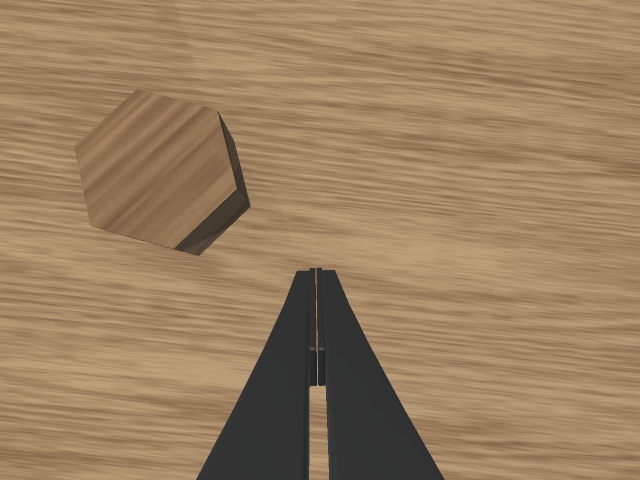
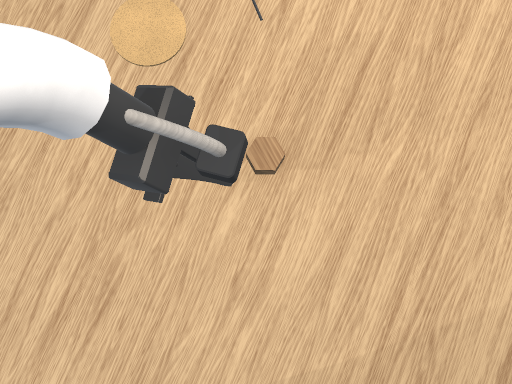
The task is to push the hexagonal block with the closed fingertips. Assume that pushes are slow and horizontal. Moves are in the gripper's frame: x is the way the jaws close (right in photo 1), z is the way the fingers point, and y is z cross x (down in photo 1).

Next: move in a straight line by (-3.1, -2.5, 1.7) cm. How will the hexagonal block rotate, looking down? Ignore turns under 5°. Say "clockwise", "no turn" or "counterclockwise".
counterclockwise

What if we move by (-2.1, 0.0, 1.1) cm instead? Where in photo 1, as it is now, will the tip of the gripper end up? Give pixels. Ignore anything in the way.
(245, 264)

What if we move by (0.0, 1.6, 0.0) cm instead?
(316, 329)
